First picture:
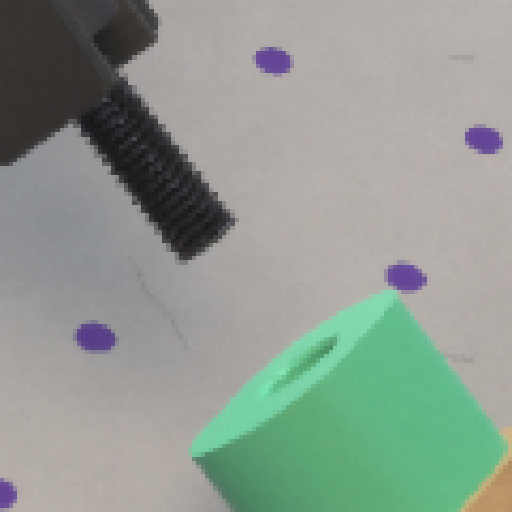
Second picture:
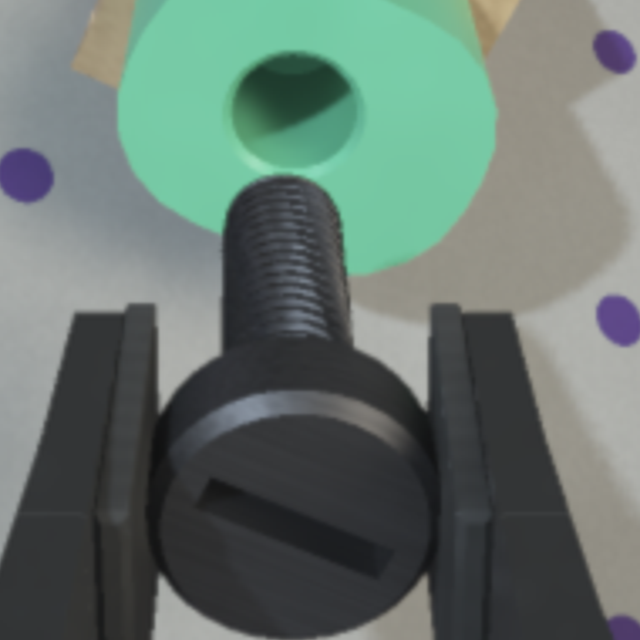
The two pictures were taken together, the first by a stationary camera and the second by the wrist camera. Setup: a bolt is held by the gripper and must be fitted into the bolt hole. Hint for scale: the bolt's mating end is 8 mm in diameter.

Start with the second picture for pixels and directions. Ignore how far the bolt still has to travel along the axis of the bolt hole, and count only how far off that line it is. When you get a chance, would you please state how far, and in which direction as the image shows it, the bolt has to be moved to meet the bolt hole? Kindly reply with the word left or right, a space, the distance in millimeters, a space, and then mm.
right 1.0 mm
